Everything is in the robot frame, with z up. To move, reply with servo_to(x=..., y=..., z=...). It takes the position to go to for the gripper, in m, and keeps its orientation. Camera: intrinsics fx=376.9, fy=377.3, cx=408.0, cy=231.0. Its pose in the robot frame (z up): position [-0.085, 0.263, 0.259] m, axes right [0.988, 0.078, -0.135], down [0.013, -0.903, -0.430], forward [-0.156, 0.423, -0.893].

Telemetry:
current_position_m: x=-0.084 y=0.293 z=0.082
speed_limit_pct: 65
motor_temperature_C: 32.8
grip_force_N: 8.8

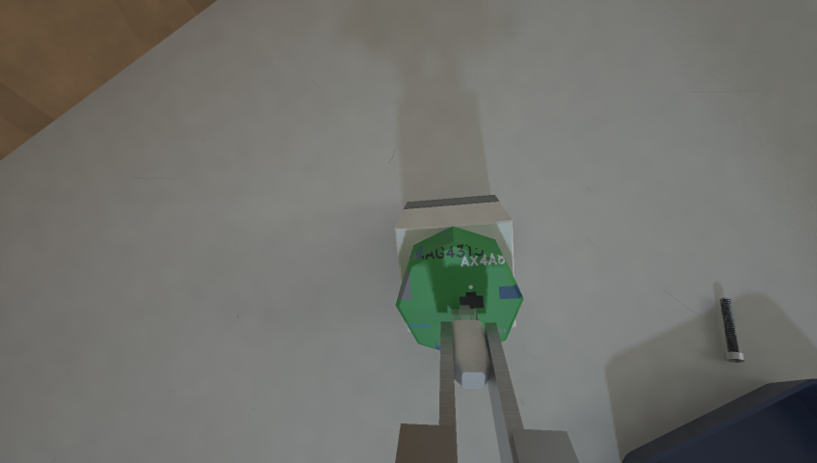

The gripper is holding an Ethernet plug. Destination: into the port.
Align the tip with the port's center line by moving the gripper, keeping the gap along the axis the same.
servo_to(x=-0.080, y=0.297, z=0.085)
